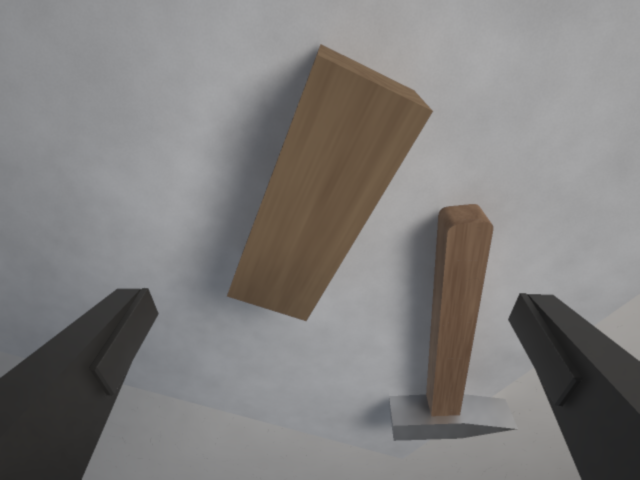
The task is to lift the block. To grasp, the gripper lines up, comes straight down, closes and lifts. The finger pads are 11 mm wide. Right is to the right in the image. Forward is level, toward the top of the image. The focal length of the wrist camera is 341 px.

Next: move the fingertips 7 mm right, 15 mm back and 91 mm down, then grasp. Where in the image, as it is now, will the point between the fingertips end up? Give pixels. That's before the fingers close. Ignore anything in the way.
(343, 199)

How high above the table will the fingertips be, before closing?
14 mm

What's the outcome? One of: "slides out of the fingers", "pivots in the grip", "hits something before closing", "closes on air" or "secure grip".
secure grip
